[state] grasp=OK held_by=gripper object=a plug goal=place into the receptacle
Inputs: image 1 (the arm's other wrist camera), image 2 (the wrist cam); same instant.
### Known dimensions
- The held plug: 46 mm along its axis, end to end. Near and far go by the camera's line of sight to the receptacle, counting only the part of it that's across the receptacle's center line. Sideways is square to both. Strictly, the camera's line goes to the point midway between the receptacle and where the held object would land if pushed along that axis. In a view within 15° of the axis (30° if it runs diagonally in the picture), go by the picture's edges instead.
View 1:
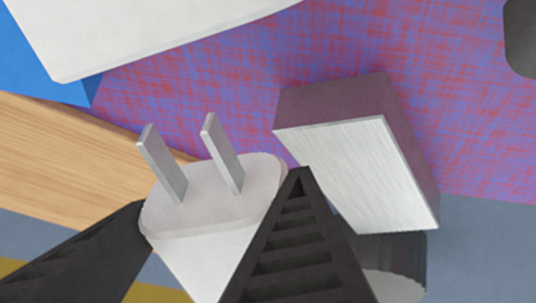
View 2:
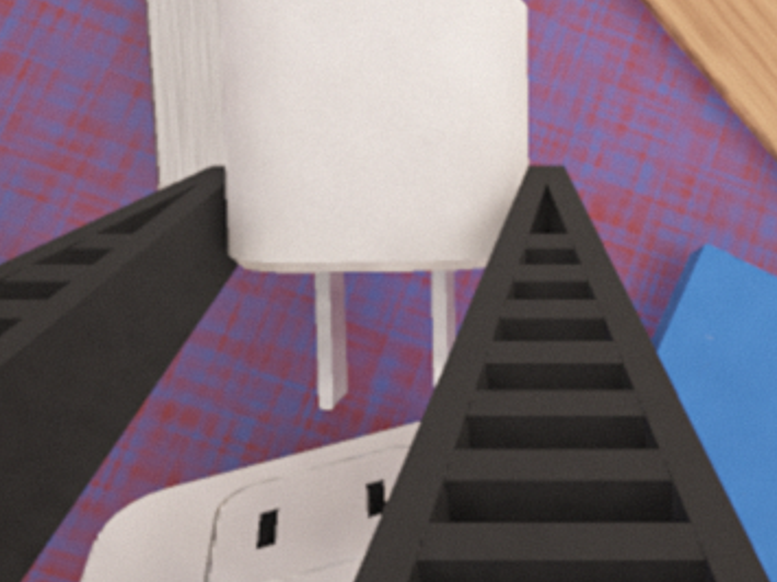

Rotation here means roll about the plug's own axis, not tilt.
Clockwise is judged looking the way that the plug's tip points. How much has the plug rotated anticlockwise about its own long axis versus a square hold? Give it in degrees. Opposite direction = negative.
+3.9
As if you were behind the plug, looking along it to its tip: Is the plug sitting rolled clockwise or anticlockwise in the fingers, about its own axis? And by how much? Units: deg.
Anticlockwise, 3.9 degrees
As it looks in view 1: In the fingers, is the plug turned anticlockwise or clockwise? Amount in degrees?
Clockwise, 3.9 degrees
